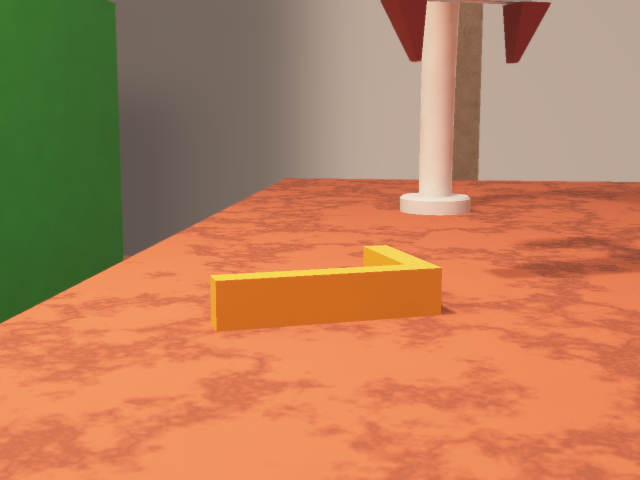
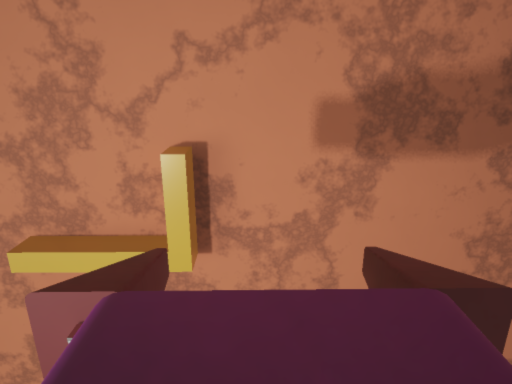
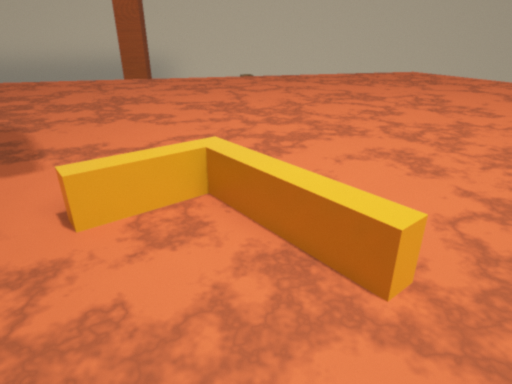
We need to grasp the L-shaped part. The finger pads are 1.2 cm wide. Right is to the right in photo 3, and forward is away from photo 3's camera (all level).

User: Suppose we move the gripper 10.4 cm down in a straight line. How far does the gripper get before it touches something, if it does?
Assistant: All the way
